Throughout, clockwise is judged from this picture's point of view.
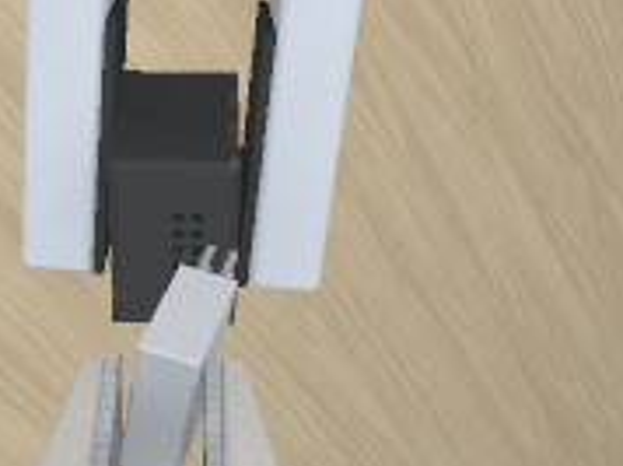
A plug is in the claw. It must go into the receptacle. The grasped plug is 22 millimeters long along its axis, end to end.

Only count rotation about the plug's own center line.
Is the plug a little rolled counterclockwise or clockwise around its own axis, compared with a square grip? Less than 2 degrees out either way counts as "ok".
clockwise

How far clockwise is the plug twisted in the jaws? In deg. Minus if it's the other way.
+9
